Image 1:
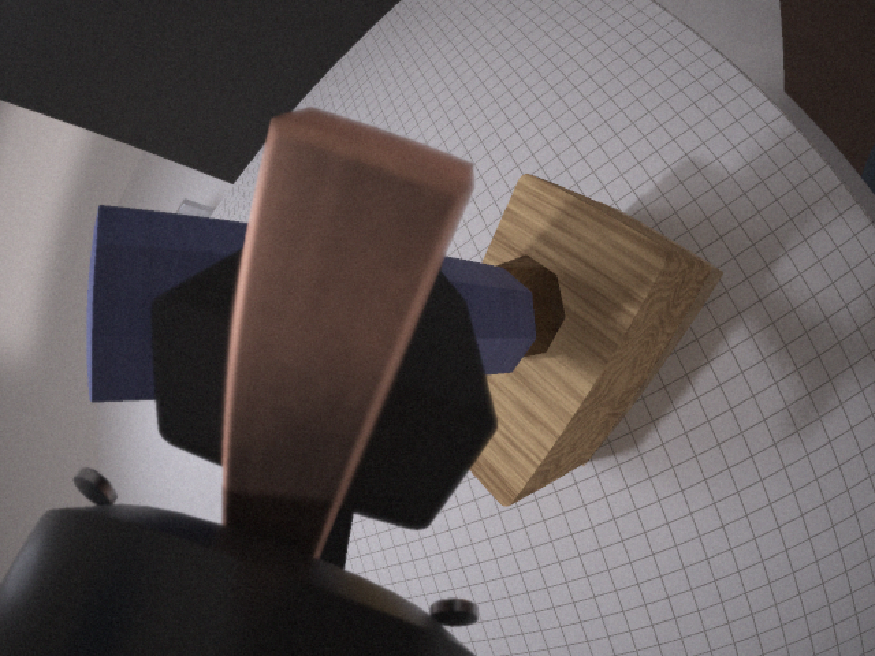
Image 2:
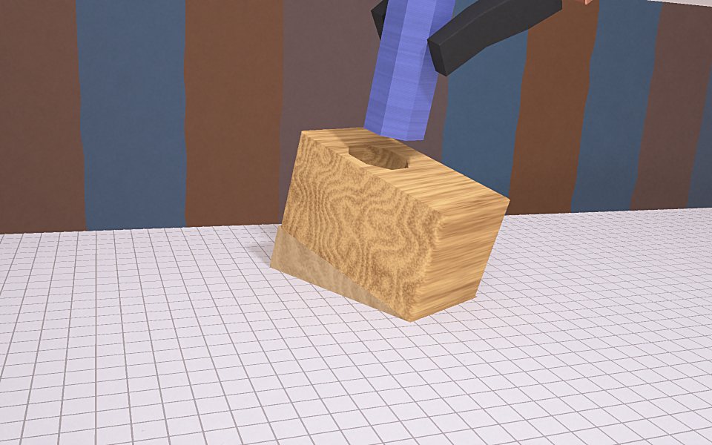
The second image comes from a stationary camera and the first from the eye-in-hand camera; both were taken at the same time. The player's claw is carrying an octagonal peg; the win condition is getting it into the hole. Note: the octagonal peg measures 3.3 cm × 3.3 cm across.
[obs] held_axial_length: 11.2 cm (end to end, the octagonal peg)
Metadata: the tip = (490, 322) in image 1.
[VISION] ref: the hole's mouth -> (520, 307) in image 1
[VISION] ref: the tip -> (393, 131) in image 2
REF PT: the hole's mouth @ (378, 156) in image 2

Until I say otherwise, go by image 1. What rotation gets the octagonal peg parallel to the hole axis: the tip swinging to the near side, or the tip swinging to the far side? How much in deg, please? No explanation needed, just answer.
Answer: 2° to the near side
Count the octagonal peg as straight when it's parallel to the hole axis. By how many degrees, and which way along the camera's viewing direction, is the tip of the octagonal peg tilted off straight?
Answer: 2° away from the camera
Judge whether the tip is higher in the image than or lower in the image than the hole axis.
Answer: lower
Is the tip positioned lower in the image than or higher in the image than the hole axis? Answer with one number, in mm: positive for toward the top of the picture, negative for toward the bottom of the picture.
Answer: -4.5
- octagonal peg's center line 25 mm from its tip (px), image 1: (435, 319)
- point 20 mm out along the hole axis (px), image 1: (483, 308)
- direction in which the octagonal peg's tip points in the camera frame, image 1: [0.70, 0.02, 0.72]
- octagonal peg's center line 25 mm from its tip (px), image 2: (403, 86)
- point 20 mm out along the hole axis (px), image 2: (387, 123)
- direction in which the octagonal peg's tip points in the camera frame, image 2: [-0.18, 0.91, 0.36]
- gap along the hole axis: 16.6 mm
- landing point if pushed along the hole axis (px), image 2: (386, 159)
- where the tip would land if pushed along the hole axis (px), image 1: (520, 320)
